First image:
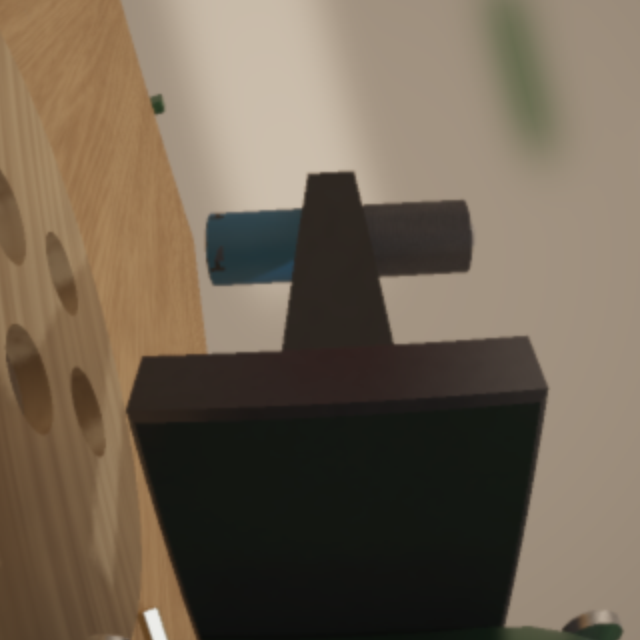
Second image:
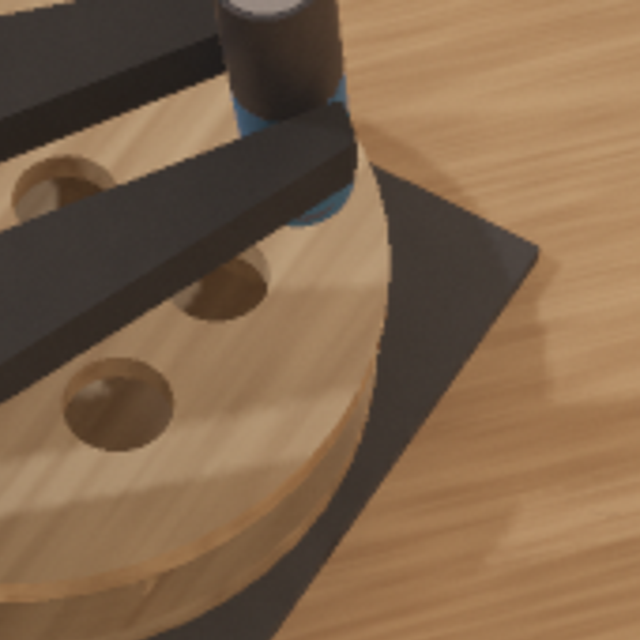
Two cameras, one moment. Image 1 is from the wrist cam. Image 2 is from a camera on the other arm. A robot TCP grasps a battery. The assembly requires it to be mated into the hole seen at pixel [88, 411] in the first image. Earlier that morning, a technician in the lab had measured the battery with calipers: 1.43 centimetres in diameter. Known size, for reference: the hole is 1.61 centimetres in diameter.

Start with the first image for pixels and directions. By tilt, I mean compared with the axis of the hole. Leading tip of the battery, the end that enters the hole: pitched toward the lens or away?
Away
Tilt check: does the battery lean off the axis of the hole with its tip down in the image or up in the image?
Up
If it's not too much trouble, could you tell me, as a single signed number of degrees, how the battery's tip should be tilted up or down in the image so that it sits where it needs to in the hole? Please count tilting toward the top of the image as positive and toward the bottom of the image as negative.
-13.1°
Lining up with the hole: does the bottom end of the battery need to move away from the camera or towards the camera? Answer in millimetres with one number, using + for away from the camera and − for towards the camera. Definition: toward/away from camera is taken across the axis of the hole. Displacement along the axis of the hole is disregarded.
-20
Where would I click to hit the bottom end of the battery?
[211, 250]
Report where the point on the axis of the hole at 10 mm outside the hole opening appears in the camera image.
[142, 397]
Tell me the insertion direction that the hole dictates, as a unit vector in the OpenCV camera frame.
[-0.96, 0.28, -0.08]
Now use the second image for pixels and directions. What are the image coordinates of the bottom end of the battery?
[302, 179]
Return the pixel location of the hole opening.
[118, 404]
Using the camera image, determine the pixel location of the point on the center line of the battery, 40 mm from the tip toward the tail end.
[277, 11]
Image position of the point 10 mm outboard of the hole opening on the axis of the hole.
[117, 361]
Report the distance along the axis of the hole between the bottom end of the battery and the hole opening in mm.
27 mm
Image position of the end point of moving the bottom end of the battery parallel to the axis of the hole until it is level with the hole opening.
[289, 305]
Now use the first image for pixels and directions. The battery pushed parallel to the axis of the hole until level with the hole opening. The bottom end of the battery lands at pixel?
[81, 288]
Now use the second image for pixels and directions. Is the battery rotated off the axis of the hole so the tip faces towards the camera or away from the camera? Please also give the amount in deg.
Away, 12.0°
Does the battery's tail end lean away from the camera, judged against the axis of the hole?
No
